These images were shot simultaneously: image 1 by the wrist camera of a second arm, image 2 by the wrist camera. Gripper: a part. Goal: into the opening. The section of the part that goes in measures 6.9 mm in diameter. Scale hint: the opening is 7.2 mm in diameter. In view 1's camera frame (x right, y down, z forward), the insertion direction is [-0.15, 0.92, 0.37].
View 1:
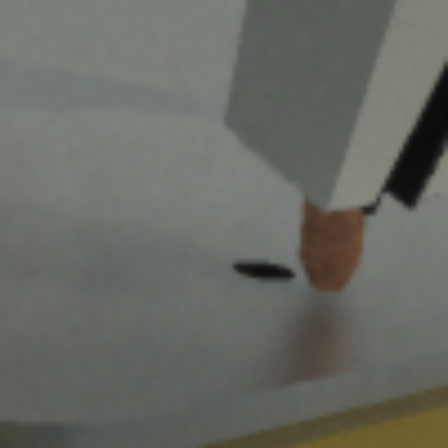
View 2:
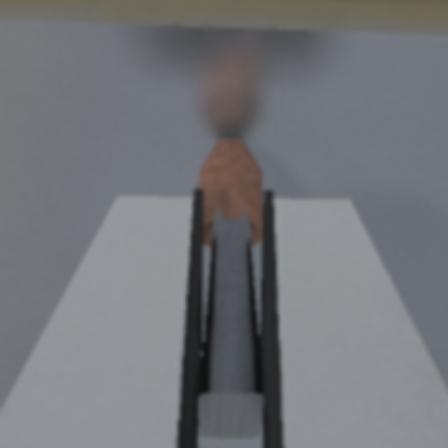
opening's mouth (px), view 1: (264, 270)
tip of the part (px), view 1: (327, 287)
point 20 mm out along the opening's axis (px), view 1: (288, 94)
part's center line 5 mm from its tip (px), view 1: (331, 242)
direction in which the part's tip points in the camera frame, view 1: [-0.10, 0.93, 0.35]
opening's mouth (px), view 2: (227, 189)
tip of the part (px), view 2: (230, 147)
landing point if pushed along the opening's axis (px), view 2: (230, 140)
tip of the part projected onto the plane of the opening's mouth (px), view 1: (325, 296)
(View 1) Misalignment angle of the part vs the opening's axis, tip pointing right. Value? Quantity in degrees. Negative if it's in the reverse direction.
+3
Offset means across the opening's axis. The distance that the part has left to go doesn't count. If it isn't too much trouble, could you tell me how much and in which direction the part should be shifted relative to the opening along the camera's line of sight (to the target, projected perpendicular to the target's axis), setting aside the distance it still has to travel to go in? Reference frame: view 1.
6 mm away from the camera
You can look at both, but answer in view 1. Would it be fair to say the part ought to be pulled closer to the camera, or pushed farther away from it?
pushed
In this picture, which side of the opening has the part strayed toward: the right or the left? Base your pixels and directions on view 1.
It has strayed toward the right.
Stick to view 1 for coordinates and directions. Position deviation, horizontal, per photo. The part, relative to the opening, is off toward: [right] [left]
Right
